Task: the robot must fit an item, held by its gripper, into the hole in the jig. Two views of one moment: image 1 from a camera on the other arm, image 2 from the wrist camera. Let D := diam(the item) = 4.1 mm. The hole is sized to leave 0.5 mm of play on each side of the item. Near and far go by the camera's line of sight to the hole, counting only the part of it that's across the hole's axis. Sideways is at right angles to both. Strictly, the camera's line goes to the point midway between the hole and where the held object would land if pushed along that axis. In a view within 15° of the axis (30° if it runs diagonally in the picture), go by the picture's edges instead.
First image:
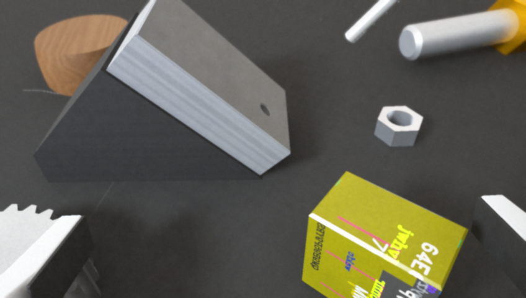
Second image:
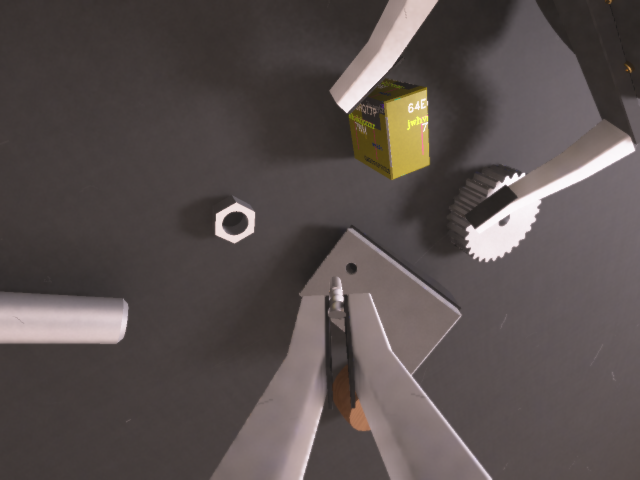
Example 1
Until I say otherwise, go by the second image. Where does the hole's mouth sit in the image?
(351, 268)
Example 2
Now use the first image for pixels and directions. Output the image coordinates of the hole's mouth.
(266, 109)
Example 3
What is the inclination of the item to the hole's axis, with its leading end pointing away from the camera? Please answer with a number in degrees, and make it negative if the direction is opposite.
+10
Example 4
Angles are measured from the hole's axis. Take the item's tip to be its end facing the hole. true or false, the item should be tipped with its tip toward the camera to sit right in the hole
true
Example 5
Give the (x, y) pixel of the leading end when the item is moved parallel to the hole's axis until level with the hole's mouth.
(266, 107)
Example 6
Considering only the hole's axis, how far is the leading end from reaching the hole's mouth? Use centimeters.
3.78 cm
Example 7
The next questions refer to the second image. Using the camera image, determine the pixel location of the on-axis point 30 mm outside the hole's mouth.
(340, 276)
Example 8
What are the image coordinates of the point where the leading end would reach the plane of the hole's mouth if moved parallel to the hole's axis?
(349, 270)
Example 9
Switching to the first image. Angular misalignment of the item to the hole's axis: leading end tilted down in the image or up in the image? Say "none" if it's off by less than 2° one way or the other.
down
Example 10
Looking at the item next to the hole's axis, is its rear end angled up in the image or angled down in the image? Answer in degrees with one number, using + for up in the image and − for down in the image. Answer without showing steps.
+4
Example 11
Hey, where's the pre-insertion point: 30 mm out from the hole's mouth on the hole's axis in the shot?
(330, 56)
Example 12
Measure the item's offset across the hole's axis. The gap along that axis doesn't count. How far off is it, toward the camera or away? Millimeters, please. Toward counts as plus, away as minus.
-1.3 mm
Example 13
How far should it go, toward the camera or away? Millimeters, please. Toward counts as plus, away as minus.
+1.3 mm
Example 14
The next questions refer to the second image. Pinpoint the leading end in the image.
(335, 281)
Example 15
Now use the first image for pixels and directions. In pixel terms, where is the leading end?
(349, 38)
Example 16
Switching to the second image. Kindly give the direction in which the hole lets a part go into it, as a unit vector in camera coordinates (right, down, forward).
[0.21, -0.02, 0.98]
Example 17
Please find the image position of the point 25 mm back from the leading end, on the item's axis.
(335, 291)
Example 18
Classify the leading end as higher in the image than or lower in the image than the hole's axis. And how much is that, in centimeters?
lower, 0.11 cm
